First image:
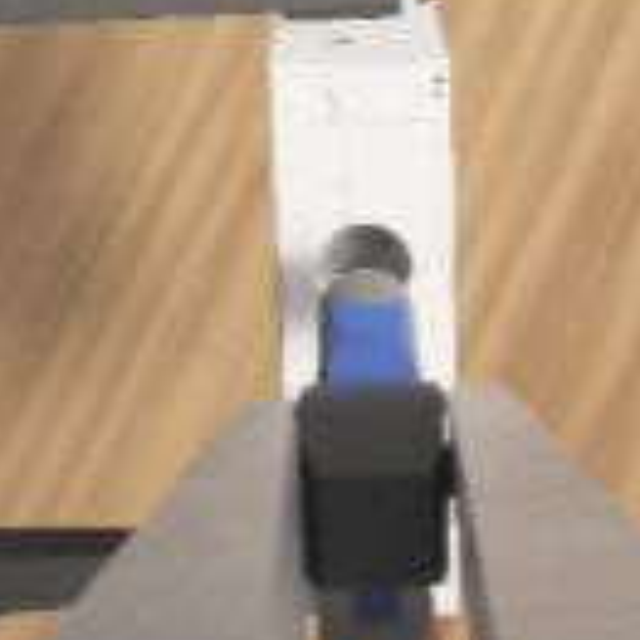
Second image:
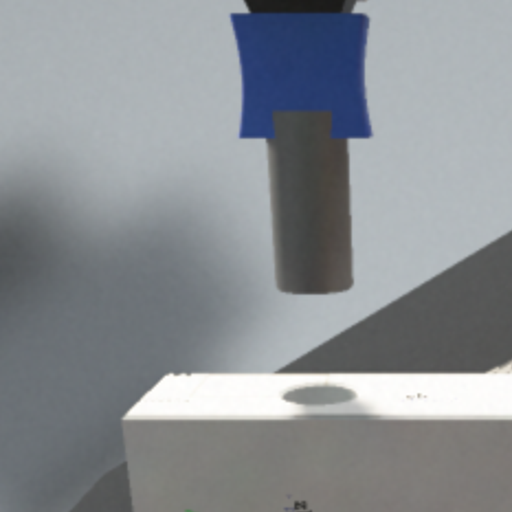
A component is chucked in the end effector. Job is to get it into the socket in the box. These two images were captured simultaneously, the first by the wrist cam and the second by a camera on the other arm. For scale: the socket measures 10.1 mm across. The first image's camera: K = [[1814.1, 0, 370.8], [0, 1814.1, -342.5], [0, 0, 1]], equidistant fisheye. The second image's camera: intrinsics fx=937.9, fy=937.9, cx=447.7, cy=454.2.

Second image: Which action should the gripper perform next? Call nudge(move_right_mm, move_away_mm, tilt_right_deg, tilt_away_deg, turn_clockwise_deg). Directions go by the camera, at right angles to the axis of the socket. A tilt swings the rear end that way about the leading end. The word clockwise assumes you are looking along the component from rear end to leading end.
nudge(0.0, 0.0, 0, 0, 0)
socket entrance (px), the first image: x=364, y=268
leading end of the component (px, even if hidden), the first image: x=366, y=311
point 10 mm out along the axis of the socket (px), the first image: x=365, y=299
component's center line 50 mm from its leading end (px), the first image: x=376, y=532
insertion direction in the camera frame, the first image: [-0.02, 0.01, 1.00]
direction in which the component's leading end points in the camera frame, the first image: [-0.02, 0.01, 1.00]
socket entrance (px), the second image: x=320, y=392
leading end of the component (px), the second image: x=314, y=287
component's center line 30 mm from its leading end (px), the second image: x=302, y=29
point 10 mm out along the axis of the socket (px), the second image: x=316, y=318
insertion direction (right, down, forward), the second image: [0.00, 0.94, 0.35]
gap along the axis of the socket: 13.9 mm
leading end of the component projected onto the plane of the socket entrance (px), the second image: x=320, y=392
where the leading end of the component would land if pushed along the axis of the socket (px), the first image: x=364, y=268
